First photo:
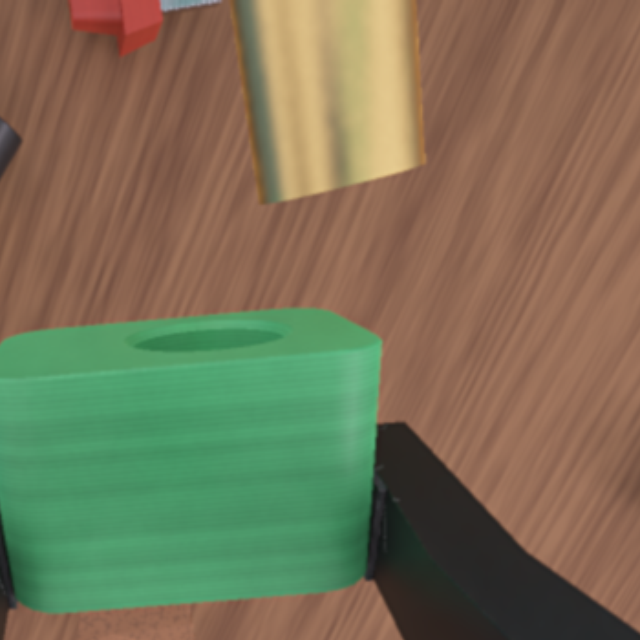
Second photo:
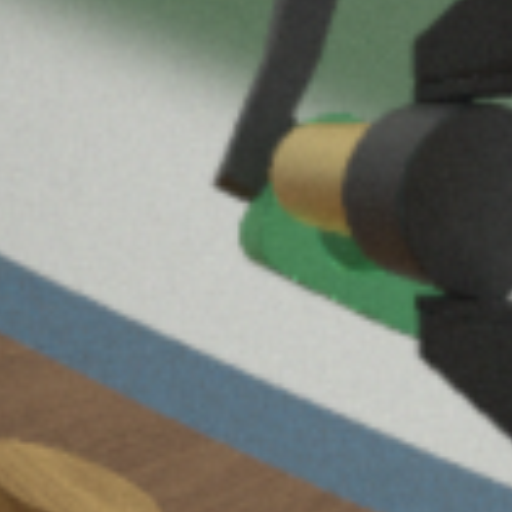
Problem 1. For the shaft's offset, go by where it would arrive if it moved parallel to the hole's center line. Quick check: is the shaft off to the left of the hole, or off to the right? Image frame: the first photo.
It's off to the right.
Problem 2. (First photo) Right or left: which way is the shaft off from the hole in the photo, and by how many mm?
Right, 15 mm
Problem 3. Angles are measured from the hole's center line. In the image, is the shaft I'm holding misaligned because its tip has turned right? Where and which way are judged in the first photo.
Yes
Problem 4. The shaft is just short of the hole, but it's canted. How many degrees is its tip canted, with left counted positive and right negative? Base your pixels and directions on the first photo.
-9°
